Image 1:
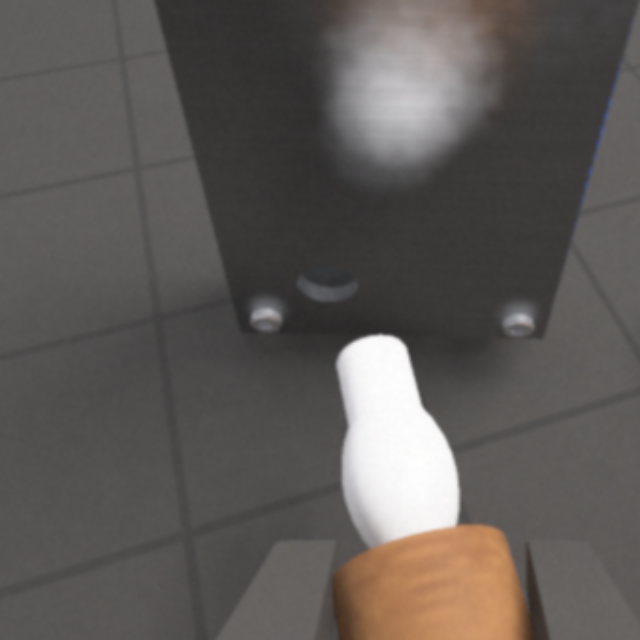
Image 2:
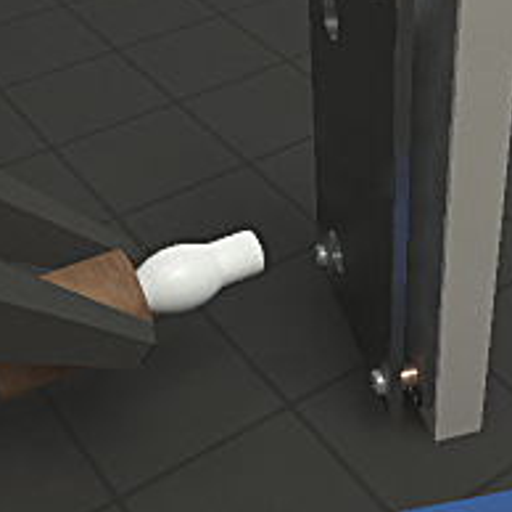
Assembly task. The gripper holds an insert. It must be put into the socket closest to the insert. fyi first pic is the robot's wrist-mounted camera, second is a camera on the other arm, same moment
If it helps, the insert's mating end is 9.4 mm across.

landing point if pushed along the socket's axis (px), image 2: [346, 231]

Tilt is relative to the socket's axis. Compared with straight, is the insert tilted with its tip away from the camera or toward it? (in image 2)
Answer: It's tilted with its tip away from the camera.

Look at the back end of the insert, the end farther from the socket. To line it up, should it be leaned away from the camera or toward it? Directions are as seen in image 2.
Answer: Away
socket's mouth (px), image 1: [327, 284]

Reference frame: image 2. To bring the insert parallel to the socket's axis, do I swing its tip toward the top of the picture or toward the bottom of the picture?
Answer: down
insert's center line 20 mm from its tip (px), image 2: [167, 283]
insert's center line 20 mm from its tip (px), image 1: [404, 499]
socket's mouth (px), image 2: [336, 251]

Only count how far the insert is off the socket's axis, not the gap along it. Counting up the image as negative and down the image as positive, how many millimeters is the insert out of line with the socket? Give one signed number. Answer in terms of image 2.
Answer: -4 mm

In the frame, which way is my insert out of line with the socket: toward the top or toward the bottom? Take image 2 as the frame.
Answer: top
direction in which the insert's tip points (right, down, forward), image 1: [-0.23, -0.72, 0.65]
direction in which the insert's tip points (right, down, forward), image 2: [0.86, -0.33, 0.40]

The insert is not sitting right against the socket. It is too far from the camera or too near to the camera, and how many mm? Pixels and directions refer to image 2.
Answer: Too near to the camera, by 14 mm.

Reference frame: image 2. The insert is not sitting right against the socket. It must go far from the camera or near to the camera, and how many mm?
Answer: Far from the camera, by 14 mm.
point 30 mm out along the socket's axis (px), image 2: [207, 277]
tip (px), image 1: [371, 355]
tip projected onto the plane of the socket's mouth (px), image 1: [377, 239]
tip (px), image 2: [254, 250]

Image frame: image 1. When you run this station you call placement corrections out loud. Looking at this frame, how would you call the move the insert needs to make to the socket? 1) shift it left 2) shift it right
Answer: 1

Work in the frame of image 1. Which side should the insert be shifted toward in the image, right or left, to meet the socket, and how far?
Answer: Left, 7 mm

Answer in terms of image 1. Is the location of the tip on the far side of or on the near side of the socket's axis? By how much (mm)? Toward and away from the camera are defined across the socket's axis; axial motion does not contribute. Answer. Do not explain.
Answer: near side, 13 mm

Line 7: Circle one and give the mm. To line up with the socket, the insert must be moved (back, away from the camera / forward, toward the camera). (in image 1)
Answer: Back, away from the camera, 13 mm
